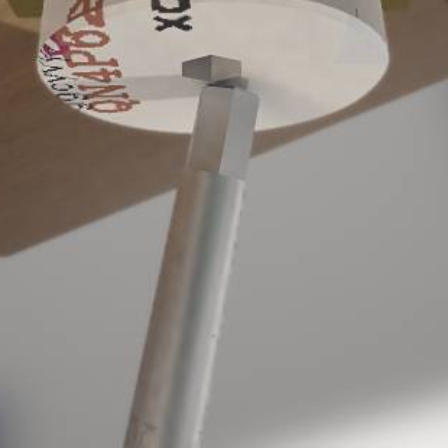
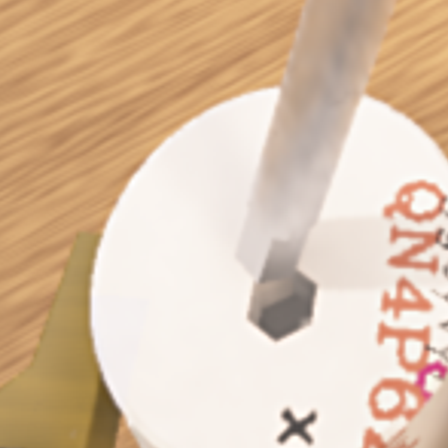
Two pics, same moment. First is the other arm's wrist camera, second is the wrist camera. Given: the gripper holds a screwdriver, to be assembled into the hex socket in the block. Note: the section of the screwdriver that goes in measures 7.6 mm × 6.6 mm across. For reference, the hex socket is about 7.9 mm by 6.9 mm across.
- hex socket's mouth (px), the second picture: [282, 302]
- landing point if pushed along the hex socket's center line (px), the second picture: [269, 255]
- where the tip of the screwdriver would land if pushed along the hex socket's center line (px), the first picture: [230, 83]
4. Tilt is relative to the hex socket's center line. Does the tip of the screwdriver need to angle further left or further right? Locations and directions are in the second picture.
Further right
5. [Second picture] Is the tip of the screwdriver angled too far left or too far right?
Too far left
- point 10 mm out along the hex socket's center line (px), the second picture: [274, 267]
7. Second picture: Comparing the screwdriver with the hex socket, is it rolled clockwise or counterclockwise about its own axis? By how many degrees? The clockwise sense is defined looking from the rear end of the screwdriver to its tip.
clockwise, 9°
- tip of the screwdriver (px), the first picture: [230, 91]
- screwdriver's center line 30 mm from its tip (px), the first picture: [176, 371]
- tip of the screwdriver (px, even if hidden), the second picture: [269, 252]
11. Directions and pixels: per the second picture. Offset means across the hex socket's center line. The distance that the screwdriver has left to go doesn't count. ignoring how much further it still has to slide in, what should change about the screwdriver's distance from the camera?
make it closer
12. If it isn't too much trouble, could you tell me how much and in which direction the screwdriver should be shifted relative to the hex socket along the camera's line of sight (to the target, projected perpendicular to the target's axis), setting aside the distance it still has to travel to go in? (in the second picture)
5.0 mm toward the camera
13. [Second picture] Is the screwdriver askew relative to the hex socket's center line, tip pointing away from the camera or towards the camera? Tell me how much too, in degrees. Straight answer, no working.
towards, 3°
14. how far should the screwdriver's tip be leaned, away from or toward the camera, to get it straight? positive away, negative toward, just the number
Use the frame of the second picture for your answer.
+3°
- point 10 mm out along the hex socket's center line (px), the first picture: [212, 156]
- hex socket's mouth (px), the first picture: [211, 69]
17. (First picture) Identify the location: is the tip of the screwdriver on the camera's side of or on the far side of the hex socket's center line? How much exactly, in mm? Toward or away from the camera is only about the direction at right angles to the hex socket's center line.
far side, 4.6 mm
